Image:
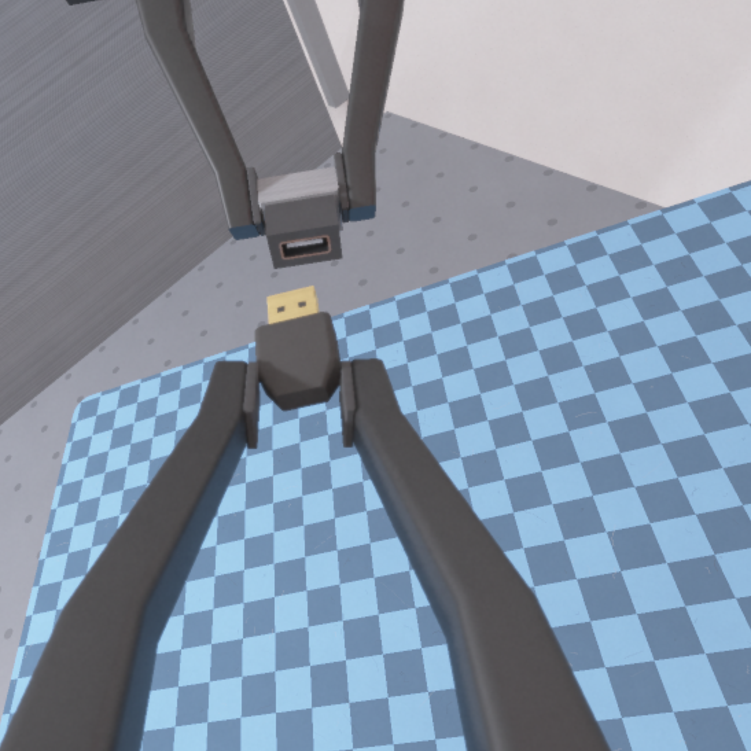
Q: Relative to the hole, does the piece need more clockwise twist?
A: Yes.

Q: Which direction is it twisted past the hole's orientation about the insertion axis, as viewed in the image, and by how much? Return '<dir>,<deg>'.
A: counterclockwise,6

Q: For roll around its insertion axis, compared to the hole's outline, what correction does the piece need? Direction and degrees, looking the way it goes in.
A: Clockwise 6°

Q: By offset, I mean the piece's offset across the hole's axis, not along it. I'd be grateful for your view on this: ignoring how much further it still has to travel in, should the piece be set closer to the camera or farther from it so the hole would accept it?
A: farther

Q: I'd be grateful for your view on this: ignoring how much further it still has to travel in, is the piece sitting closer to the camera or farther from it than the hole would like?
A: closer

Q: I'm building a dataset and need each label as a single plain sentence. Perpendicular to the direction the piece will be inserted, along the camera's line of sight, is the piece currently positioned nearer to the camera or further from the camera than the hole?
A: It is positioned nearer to the camera.

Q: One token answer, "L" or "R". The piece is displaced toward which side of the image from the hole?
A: L

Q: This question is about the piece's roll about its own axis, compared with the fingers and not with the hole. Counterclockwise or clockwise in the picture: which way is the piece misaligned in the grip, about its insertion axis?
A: counterclockwise

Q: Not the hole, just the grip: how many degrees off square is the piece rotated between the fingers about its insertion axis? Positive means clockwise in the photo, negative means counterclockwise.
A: -14°

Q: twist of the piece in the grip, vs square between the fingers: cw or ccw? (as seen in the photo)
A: ccw
